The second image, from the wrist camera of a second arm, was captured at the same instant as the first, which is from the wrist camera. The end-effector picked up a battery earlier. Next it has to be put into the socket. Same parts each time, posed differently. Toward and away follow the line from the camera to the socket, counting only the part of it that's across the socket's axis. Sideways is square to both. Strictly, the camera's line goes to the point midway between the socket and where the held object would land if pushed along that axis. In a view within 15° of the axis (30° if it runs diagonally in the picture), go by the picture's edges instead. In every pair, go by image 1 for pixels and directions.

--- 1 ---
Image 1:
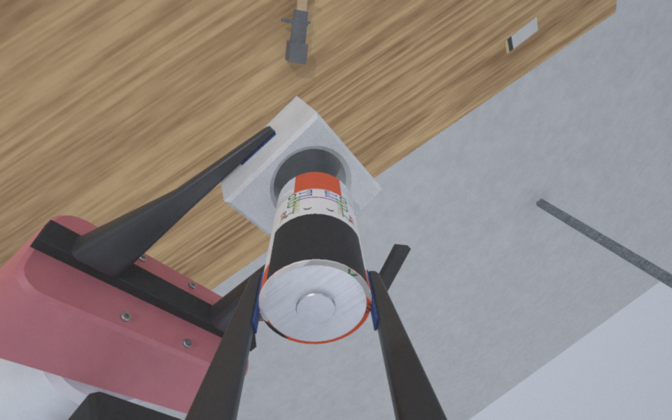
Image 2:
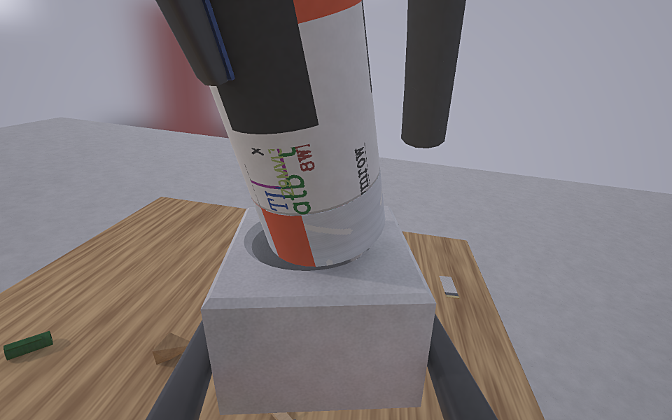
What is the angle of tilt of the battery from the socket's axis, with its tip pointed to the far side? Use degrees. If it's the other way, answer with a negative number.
+8
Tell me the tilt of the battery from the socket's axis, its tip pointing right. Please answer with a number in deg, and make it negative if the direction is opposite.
+14
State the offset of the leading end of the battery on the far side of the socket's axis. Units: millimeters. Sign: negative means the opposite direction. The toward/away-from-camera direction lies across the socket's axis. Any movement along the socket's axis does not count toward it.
+5.7
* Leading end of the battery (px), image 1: [315, 206]
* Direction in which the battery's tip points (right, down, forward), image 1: [-0.05, -0.49, 0.87]

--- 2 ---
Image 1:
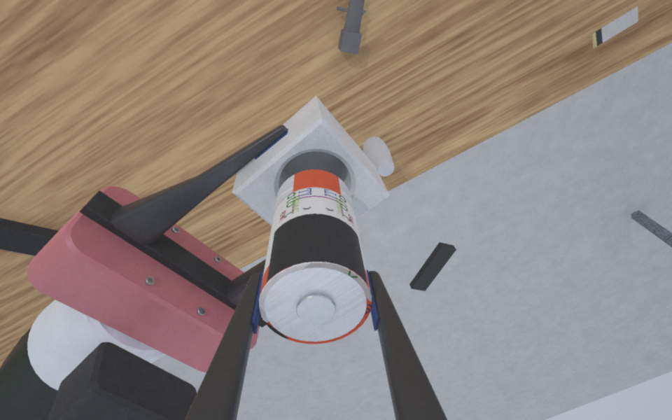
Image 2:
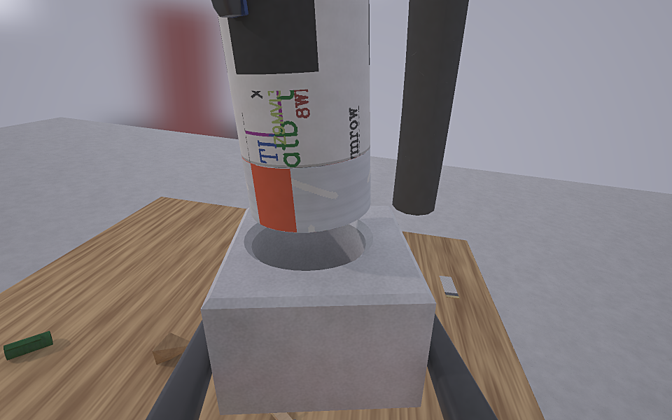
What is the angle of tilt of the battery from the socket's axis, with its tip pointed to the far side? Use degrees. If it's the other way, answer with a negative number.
+2
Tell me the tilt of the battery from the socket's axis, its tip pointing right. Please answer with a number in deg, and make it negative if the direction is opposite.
+3
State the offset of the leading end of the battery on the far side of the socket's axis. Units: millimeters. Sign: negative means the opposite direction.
+2.1
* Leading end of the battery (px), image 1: [314, 203]
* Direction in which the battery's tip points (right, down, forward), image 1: [-0.06, -0.51, 0.86]
